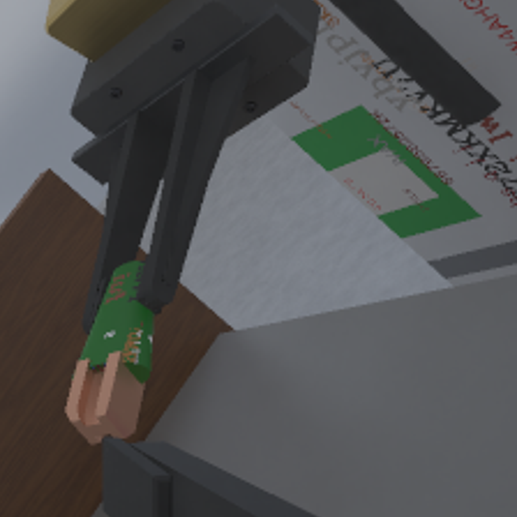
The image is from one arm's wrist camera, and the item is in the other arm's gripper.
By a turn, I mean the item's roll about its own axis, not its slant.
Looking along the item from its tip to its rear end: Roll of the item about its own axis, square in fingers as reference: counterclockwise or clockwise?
clockwise

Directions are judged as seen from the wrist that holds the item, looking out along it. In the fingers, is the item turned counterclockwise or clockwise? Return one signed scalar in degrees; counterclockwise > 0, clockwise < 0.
16

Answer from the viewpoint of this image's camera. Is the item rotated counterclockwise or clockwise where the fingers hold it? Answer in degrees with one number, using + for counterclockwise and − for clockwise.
-16
